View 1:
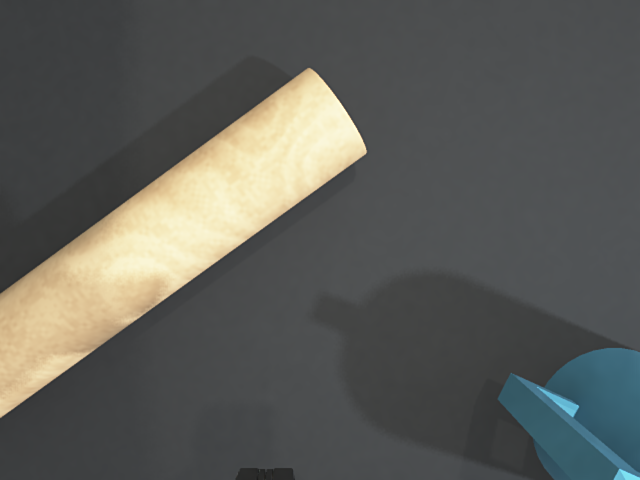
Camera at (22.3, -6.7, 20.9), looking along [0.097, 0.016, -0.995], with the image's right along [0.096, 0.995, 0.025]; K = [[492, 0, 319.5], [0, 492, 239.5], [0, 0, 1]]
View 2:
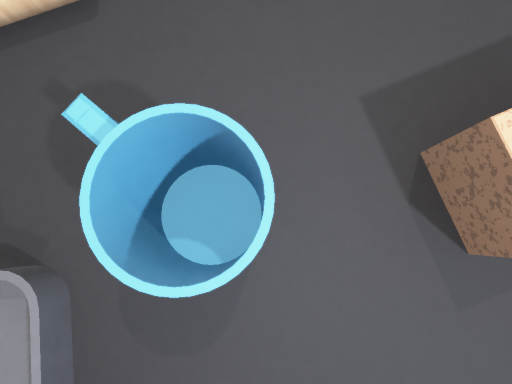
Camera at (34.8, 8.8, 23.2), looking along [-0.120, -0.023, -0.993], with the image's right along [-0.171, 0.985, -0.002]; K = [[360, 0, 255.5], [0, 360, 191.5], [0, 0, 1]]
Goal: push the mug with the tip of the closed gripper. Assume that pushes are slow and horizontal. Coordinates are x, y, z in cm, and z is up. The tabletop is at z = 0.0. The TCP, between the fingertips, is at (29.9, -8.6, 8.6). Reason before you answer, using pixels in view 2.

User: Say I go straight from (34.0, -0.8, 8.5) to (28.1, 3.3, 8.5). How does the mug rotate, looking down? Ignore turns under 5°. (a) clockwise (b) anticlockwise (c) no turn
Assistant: Center of mass: (191, 201)
Path: (30, 177) to (157, 60)
Looking along the push, its line passes 4.7 cm left of the center of mass.
Pushing on the left turns it clockwise.
Answer: a
